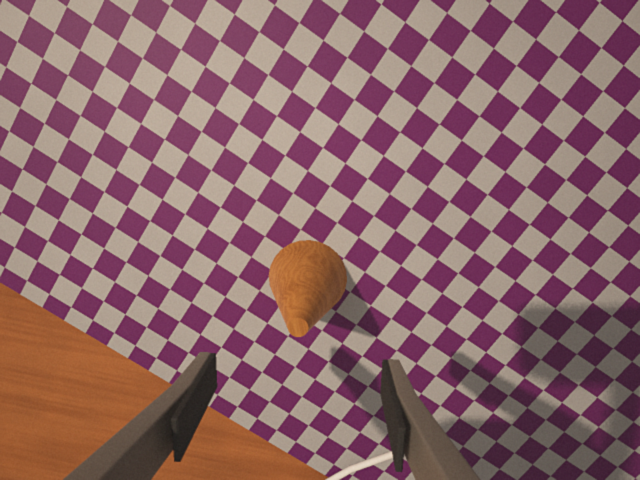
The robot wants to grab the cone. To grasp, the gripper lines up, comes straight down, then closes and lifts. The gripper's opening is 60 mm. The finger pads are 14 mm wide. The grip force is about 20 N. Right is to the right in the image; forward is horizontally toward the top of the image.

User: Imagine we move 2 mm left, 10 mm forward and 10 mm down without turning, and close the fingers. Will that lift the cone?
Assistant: No

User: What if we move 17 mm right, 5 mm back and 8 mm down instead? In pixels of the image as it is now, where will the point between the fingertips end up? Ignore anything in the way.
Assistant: (344, 374)

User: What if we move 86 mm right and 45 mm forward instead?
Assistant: (555, 254)

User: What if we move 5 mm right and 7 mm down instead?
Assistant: (313, 363)

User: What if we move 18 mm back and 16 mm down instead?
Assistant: (302, 389)

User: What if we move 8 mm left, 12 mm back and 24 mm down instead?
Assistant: (285, 368)

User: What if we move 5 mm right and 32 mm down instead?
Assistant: (316, 333)

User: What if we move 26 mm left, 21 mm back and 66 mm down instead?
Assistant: (261, 340)
